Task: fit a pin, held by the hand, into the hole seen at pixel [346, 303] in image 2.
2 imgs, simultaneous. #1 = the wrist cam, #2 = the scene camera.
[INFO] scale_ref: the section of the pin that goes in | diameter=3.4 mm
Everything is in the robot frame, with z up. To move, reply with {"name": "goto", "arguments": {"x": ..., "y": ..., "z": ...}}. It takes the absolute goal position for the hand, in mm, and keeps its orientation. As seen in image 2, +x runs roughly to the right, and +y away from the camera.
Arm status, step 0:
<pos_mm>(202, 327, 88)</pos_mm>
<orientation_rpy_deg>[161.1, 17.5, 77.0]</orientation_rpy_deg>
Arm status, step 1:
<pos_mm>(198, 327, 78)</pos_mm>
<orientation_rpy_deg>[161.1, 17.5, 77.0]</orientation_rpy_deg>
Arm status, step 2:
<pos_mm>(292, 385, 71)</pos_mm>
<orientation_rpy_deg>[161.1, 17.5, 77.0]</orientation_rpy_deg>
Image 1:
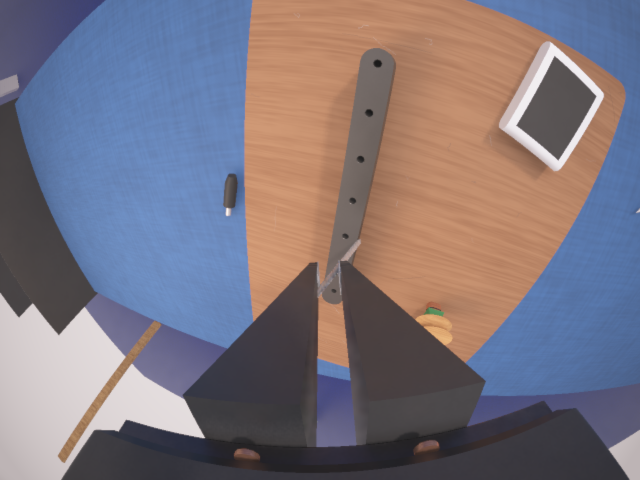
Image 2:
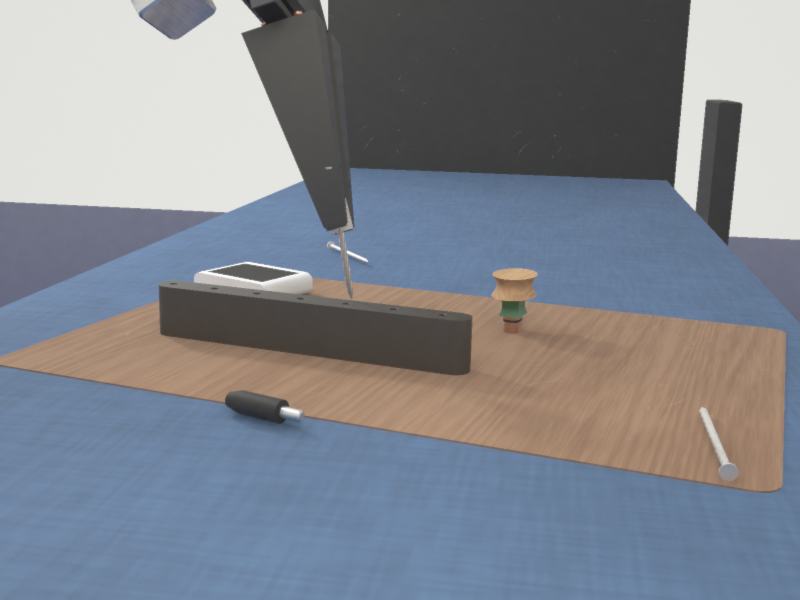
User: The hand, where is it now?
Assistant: (292, 385, 71)
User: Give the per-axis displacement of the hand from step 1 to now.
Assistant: (94, 58, -7)
